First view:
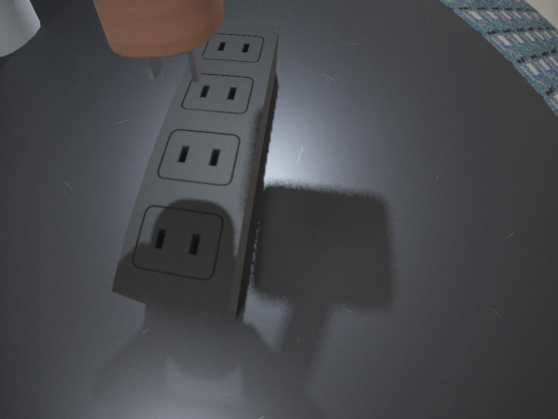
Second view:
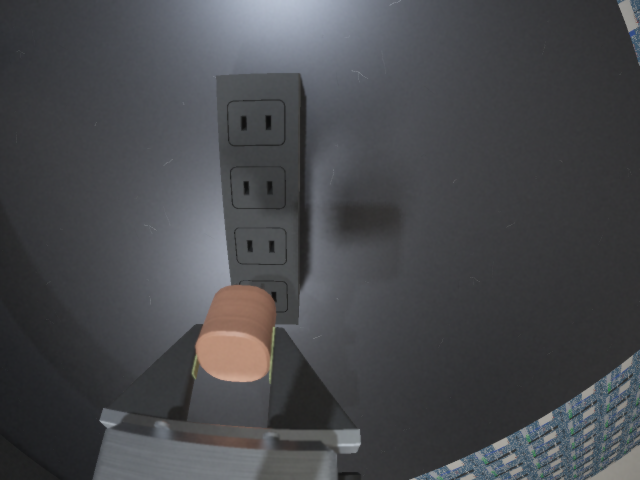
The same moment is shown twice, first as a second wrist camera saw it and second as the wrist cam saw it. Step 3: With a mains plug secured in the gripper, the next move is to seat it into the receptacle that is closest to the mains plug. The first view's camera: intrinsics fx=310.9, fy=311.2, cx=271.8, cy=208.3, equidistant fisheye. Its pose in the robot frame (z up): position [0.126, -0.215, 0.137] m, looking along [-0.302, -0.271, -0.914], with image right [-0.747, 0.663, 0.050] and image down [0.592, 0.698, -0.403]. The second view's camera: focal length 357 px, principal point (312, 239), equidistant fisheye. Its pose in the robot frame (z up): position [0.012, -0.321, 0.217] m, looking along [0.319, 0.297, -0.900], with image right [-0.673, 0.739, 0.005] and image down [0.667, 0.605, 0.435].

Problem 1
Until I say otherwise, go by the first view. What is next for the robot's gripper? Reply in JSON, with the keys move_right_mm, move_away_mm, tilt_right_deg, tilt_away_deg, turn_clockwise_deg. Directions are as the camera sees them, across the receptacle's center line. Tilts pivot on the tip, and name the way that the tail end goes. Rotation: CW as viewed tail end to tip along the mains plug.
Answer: {"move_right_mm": 0.2, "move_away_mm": 0.4, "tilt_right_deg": 0, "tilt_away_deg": 0, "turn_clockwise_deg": 0}
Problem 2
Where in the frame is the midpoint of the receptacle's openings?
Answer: (198, 155)
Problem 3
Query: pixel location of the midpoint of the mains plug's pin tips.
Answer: (177, 74)
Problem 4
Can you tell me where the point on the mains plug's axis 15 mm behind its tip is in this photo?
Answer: (167, 31)
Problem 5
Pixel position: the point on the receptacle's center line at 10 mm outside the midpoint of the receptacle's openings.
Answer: (194, 140)
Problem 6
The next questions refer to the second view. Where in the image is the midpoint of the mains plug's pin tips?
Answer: (249, 288)
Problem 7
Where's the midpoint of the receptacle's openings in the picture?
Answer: (260, 246)
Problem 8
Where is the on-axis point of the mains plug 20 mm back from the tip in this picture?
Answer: (243, 314)
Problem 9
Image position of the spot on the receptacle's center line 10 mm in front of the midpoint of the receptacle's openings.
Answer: (258, 254)
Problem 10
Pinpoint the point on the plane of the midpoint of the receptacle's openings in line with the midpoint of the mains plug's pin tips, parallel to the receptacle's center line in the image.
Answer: (260, 247)
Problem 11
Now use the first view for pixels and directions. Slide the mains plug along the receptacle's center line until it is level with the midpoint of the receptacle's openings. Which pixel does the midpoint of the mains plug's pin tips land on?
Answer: (198, 156)
